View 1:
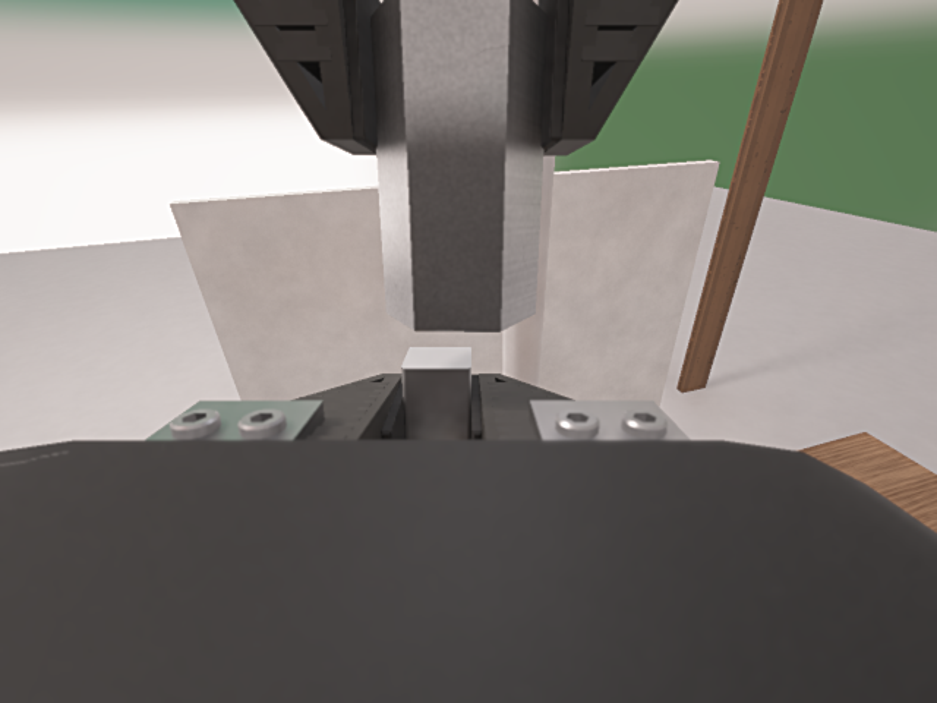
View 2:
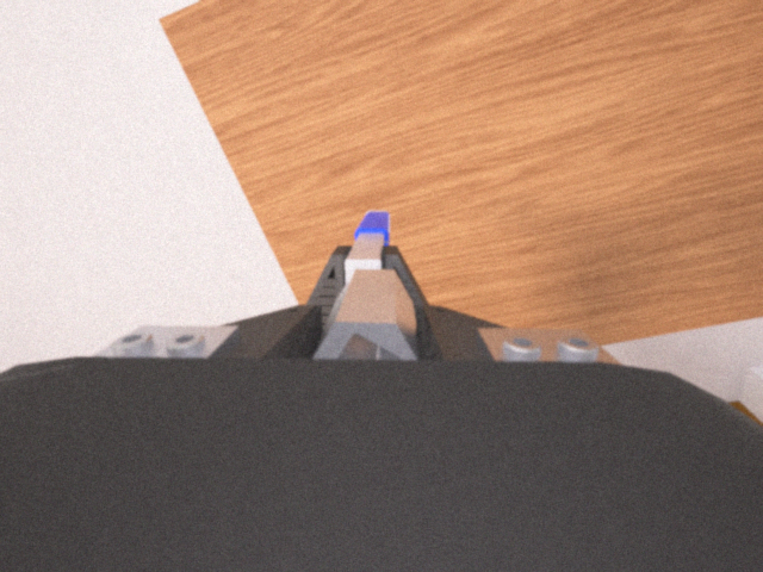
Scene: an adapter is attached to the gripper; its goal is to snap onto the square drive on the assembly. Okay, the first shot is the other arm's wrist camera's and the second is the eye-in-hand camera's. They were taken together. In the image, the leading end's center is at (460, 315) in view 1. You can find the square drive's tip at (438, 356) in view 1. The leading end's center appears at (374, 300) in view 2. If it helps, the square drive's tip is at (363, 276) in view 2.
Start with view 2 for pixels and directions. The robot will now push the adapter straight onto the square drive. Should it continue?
No. Turn the adapter 31 degrees counterclockwise, as seen from its back end. Move the adapter 5.5 mm left and 4.7 mm to the near side. Then slide it straight on.
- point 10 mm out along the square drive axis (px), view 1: (437, 305)
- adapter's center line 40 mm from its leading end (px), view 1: (459, 43)
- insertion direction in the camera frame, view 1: [0.00, 0.95, 0.31]
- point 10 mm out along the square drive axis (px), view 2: (360, 285)
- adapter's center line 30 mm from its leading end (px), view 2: (368, 341)
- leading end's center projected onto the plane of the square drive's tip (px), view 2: (375, 291)
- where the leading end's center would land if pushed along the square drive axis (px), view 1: (460, 367)
